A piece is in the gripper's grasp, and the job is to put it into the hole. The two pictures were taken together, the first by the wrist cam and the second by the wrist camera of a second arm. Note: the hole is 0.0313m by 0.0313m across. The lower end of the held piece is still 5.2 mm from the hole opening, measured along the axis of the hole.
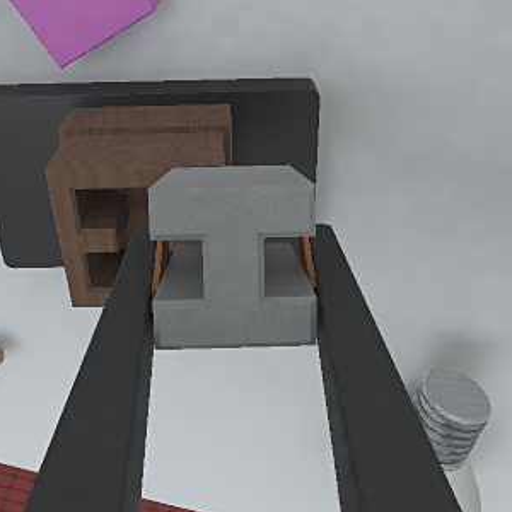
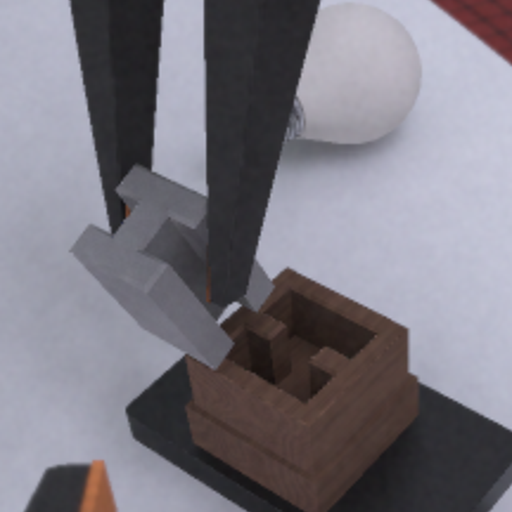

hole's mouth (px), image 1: (141, 241)
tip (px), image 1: (232, 222)
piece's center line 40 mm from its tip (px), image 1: (233, 261)
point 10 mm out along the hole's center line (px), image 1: (136, 264)
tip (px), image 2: (209, 309)
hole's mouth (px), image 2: (297, 340)
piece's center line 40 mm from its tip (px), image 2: (149, 236)
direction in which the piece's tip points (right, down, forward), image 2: [0.23, 0.41, 0.88]
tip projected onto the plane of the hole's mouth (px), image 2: (211, 322)
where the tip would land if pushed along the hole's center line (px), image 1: (232, 212)
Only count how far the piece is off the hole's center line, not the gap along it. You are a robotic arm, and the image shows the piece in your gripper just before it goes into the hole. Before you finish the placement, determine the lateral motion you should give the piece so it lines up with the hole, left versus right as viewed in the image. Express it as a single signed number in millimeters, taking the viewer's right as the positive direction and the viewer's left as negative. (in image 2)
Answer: +22.8 mm
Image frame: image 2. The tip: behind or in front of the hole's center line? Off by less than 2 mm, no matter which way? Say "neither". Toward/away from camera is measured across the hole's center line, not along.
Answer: behind
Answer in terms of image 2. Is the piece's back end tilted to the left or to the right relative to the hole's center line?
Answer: left
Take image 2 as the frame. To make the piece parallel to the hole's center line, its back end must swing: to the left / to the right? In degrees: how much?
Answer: right, 16°
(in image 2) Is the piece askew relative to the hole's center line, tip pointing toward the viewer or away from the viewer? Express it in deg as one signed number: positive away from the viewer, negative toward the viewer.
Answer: 15
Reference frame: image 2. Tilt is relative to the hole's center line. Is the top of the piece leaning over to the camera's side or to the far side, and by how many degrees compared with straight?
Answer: To the camera's side, 15 degrees.
